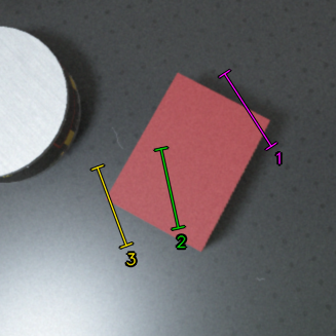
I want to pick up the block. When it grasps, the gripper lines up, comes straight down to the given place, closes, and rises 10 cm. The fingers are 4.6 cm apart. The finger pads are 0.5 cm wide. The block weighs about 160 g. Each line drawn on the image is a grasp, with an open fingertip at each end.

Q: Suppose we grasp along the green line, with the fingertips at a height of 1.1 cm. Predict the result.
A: A finger hits the block on the way in.
